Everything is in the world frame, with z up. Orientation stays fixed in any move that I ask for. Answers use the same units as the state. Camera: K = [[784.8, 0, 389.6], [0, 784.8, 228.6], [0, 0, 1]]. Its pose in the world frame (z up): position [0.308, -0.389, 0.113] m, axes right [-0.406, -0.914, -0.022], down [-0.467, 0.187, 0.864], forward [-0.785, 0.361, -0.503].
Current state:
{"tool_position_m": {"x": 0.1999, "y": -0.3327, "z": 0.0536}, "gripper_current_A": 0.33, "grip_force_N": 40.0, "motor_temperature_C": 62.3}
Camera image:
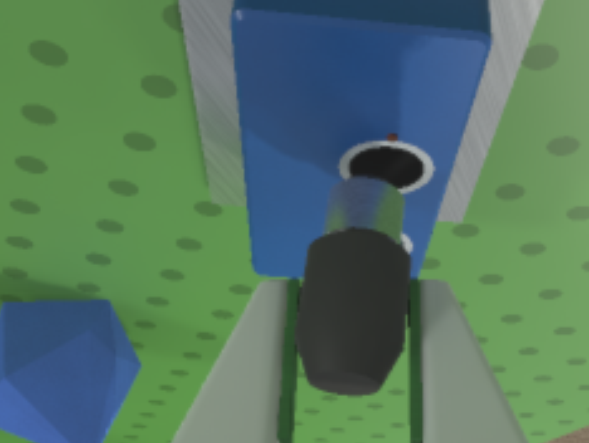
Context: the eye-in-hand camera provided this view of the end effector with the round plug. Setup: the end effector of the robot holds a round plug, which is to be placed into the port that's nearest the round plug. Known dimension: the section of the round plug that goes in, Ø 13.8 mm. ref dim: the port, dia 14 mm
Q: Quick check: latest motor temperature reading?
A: 62.3 C
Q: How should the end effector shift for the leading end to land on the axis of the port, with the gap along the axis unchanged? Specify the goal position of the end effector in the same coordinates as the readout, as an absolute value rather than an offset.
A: {"x": 0.1994, "y": -0.3360, "z": 0.0536}
